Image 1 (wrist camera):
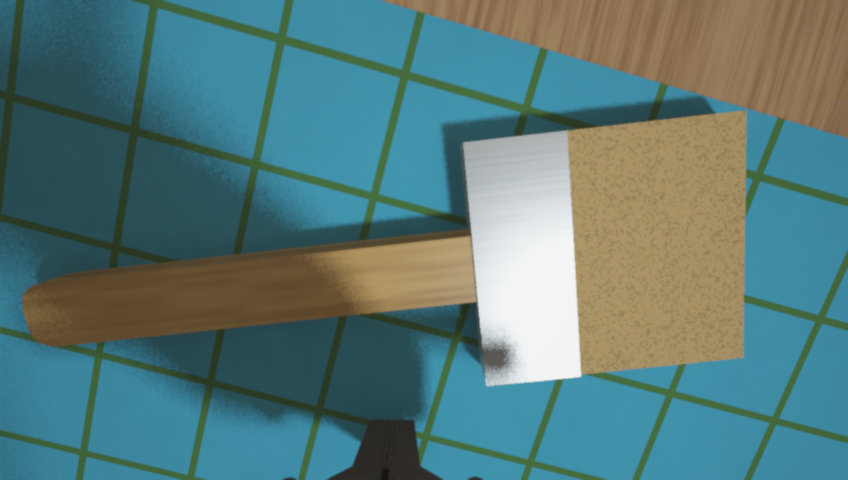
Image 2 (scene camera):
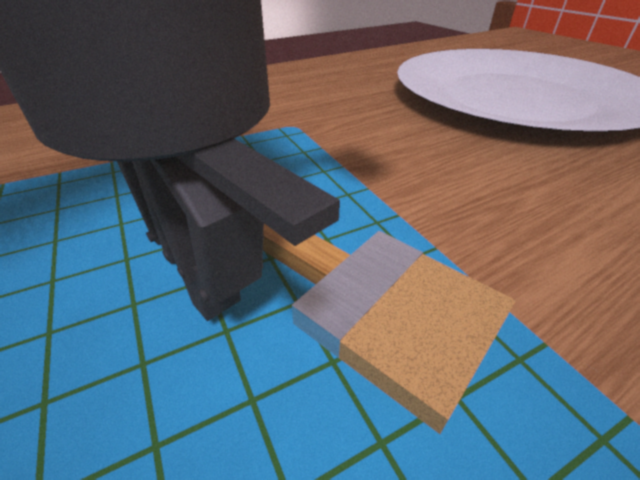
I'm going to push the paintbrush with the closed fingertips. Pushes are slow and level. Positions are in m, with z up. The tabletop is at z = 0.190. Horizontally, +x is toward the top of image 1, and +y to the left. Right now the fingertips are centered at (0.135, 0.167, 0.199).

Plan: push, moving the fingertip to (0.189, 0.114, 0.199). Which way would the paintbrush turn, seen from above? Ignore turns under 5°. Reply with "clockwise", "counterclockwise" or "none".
counterclockwise
